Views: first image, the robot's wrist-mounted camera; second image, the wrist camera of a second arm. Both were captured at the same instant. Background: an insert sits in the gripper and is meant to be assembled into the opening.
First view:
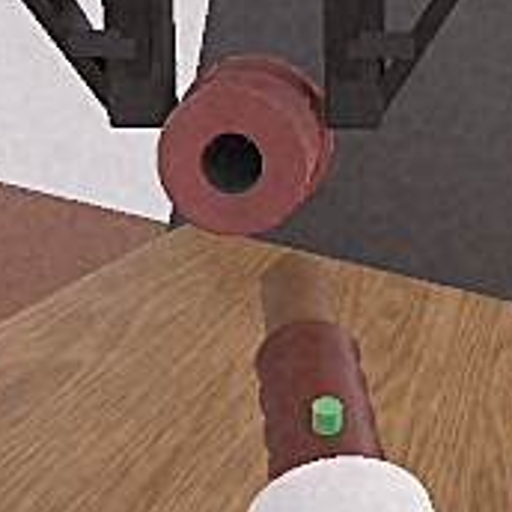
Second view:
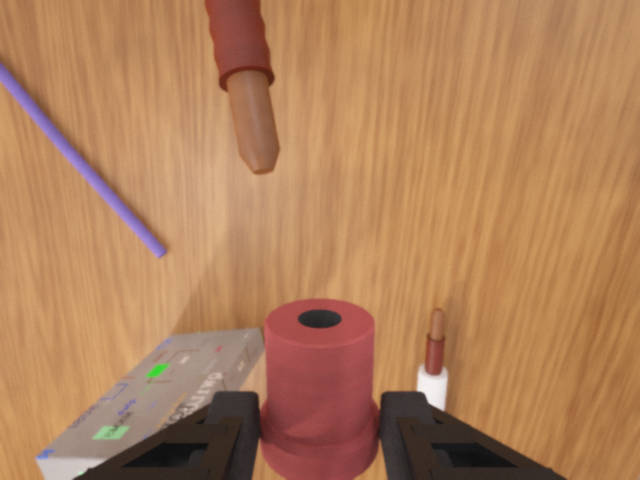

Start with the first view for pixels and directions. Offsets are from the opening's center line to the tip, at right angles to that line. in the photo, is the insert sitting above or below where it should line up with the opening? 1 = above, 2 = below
2
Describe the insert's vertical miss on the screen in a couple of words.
Too far down
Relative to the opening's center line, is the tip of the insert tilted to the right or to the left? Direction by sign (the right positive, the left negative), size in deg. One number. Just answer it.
-11
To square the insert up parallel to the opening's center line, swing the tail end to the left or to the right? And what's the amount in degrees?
left, 11°
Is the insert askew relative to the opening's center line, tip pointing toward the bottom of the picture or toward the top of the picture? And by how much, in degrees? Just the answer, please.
up, 18°
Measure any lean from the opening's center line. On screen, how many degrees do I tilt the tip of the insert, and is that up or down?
18°, down
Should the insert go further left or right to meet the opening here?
left
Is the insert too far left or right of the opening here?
right
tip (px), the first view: (291, 266)
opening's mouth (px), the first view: (231, 163)
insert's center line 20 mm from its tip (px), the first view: (313, 390)
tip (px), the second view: (263, 171)
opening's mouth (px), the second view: (319, 318)
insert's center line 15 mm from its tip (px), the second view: (248, 86)
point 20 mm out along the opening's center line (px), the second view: (319, 198)
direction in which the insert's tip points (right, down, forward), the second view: [0.19, 0.98, -0.08]
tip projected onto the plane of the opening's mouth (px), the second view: (267, 303)
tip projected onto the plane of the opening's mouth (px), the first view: (311, 214)
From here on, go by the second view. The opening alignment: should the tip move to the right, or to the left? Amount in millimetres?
right, 8.9 mm
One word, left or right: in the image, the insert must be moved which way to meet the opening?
right
